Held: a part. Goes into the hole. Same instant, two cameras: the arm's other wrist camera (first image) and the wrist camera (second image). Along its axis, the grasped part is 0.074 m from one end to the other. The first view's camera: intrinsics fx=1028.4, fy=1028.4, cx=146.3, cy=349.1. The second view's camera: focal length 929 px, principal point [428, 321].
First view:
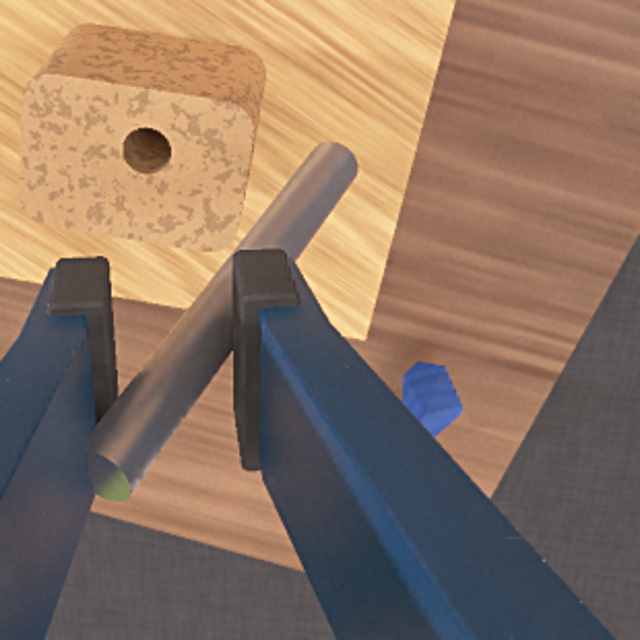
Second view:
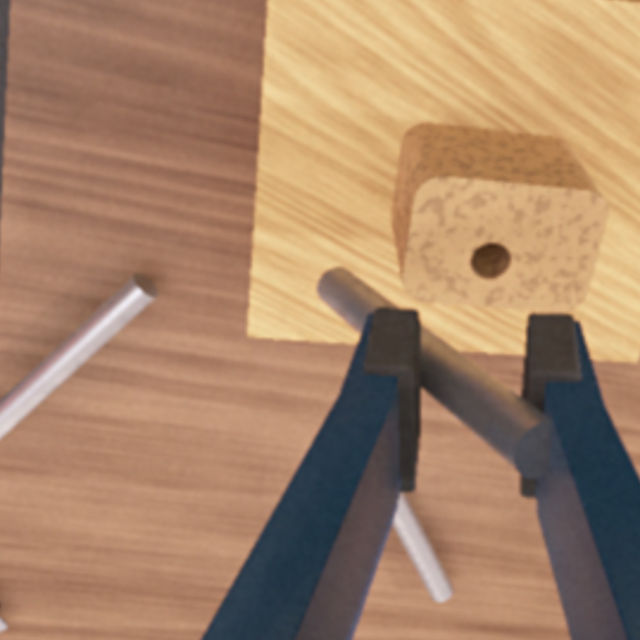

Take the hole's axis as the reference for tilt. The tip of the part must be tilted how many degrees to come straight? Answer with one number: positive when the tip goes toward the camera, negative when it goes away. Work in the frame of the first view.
-14°

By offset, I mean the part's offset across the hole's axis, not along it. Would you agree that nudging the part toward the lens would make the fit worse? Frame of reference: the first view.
Yes

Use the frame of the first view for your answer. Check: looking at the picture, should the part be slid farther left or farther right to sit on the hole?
Farther left

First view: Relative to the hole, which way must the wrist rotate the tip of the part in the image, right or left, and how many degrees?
Left, 18 degrees

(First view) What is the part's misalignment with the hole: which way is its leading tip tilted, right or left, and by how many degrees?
Right, 18 degrees
